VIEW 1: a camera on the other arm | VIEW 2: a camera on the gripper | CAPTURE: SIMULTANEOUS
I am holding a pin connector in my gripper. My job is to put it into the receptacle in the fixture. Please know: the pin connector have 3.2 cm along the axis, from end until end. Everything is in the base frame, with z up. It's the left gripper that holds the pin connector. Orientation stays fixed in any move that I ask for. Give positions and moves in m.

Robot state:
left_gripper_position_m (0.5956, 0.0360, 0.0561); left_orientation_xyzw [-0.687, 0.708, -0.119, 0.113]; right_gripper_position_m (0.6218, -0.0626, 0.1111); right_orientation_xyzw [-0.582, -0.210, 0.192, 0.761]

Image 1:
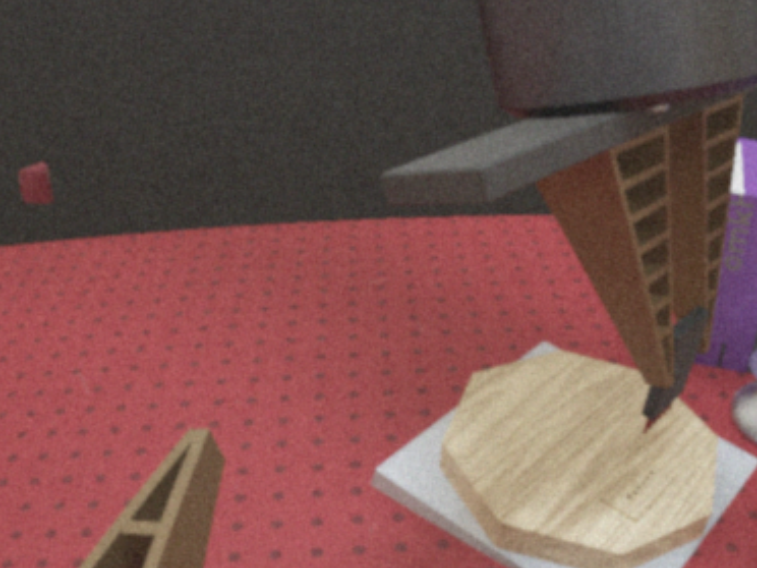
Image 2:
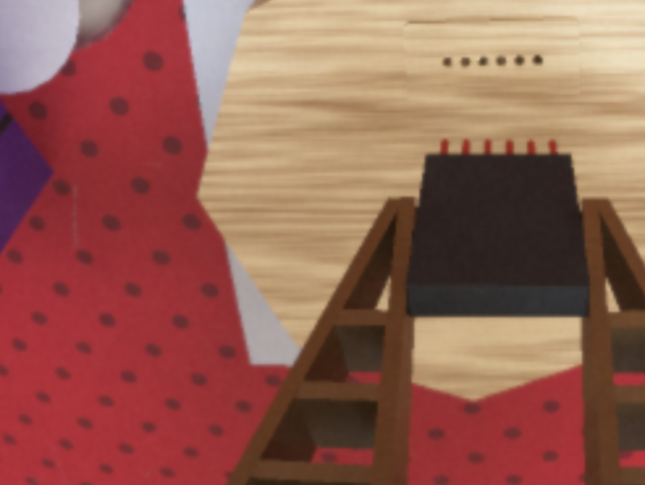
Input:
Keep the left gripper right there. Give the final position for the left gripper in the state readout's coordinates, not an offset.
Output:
(0.5956, 0.0360, 0.0561)
